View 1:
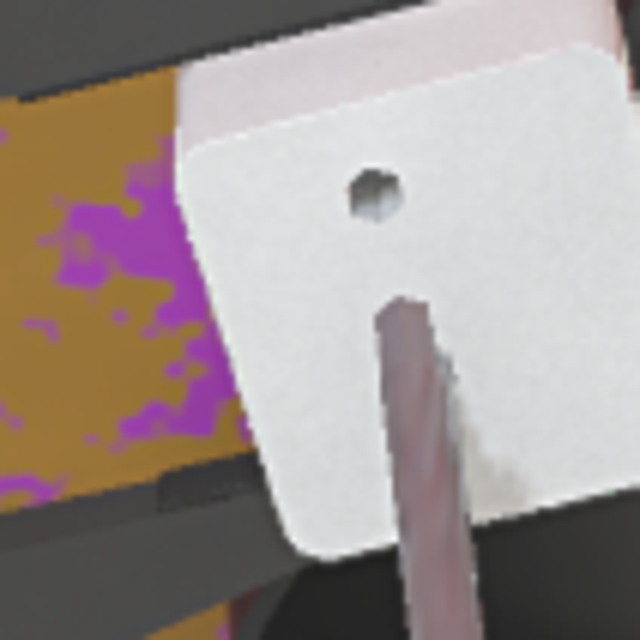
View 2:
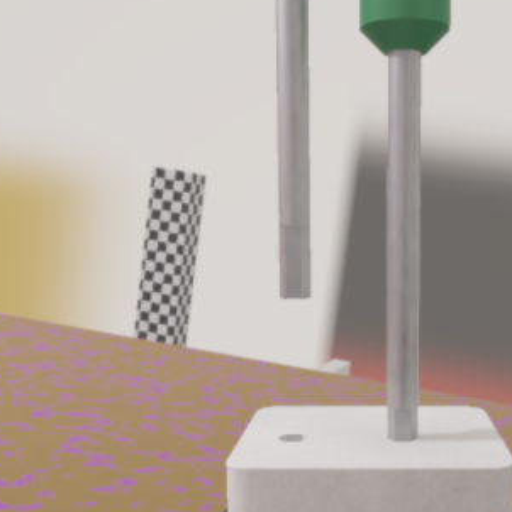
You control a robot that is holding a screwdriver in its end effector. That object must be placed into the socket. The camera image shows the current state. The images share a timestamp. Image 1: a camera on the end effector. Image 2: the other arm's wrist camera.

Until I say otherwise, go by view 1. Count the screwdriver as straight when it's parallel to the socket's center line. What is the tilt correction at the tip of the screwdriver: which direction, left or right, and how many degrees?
Right, 2°
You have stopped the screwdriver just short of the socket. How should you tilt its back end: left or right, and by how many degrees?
Left, 2°
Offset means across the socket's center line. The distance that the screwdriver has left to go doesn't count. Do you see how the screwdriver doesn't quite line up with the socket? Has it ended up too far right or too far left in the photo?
It's ended up too far right.
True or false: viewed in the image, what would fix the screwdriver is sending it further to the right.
False
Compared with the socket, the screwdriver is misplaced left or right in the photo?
Right
